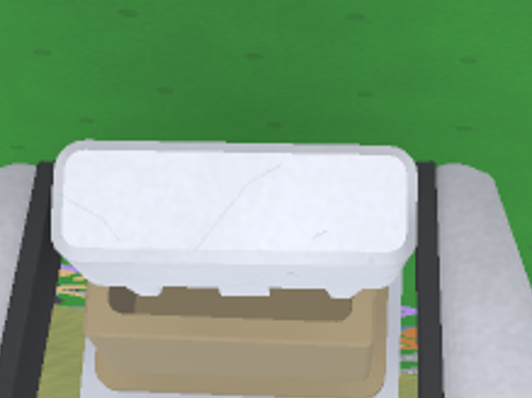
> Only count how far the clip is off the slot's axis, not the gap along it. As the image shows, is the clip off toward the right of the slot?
Yes
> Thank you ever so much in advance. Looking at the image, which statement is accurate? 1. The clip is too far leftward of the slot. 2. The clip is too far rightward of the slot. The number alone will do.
2
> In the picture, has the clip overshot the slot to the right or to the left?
It has overshot to the right.
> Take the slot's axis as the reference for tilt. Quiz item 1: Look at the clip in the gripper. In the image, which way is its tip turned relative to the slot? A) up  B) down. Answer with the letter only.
A
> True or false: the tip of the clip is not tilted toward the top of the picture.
False
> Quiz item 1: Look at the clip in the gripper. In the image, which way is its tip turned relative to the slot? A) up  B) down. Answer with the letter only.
A
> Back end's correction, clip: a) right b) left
b
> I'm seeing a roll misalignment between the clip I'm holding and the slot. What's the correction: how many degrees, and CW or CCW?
2° CW
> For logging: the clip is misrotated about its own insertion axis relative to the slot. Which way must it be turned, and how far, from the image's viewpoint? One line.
clockwise 2 degrees
